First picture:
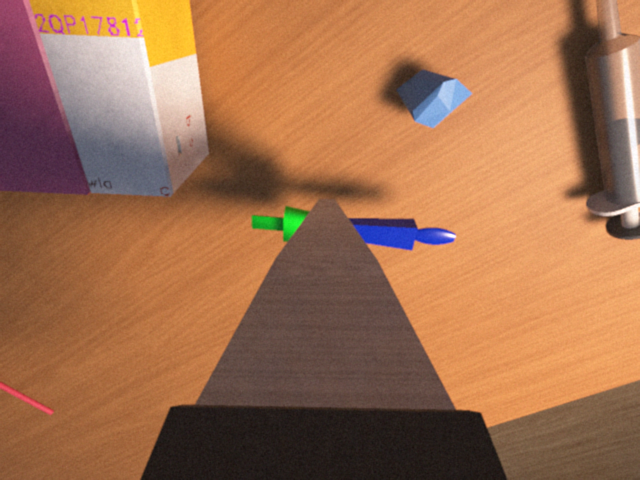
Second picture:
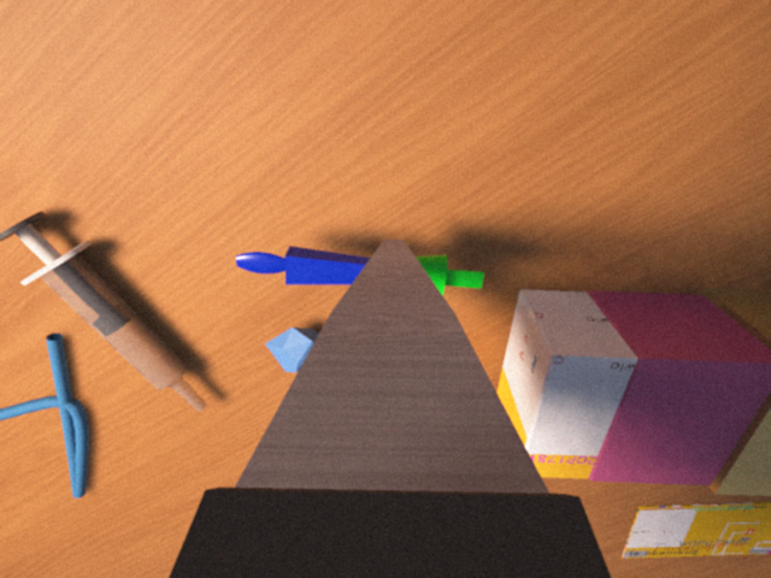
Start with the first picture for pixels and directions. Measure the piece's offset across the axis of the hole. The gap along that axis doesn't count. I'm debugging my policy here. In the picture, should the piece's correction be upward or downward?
Upward
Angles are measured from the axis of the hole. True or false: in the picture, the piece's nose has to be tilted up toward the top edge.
False
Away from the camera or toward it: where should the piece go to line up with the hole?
Toward it
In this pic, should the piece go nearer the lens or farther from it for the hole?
Nearer
